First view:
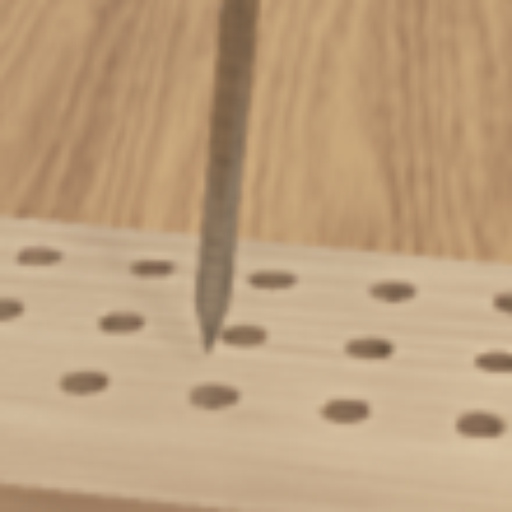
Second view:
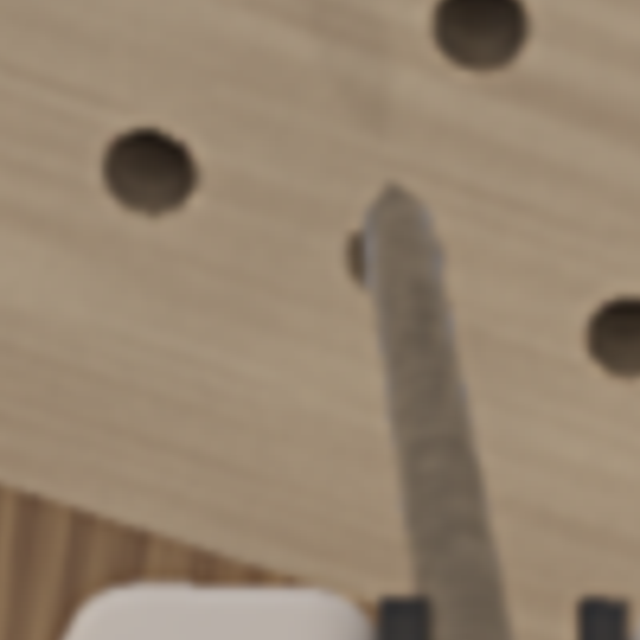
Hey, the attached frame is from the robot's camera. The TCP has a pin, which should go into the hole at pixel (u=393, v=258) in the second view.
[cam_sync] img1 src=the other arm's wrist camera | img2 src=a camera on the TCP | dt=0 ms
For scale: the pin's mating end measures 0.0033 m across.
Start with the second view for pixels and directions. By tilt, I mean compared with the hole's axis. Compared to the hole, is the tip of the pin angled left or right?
Left.
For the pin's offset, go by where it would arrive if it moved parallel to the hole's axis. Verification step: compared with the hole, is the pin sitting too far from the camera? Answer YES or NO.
NO
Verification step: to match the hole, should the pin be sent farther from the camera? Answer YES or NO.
YES
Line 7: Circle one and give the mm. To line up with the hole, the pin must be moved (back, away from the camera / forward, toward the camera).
Back, away from the camera, 4.5 mm
